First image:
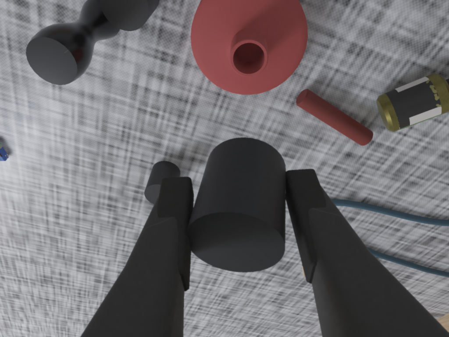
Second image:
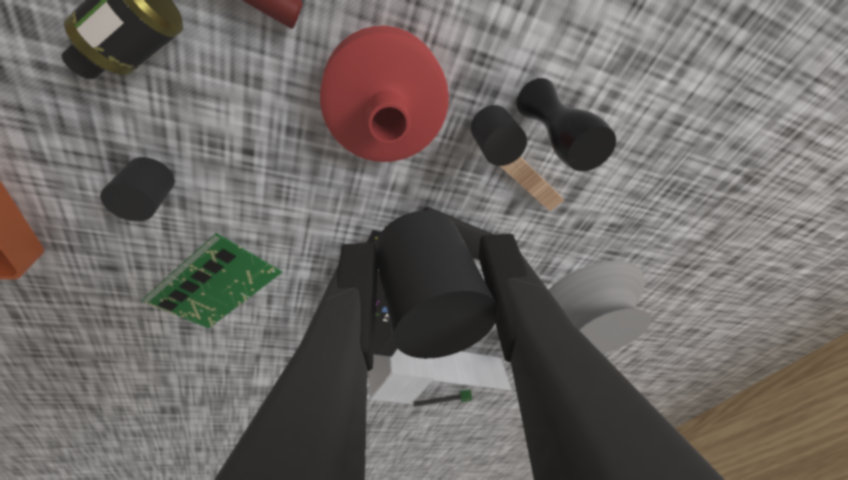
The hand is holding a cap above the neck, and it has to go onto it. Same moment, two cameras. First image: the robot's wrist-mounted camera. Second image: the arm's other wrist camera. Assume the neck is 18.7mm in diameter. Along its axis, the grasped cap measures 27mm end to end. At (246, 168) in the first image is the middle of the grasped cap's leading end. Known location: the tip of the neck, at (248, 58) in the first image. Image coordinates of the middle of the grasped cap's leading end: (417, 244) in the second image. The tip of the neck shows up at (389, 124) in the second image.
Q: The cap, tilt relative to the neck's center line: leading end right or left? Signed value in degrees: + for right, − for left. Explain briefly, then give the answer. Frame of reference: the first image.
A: Leading end at (246, 168)
20 mm back along its center line: (237, 222)
If it were straight, that would be at (246, 222)
The difference has a component of 8.2 px left
At about 4.06 px/mm, that's 8.2 / 4.06 = 2.0 mm
Its tail end leans asin(2.0 / 20) = 6° that way, so its leading end points right
=> +6
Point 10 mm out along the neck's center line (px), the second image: (391, 134)
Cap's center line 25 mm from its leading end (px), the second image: (444, 320)
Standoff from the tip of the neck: 79.9 mm
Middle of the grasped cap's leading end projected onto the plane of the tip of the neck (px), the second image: (392, 122)
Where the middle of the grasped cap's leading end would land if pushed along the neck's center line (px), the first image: (245, 60)
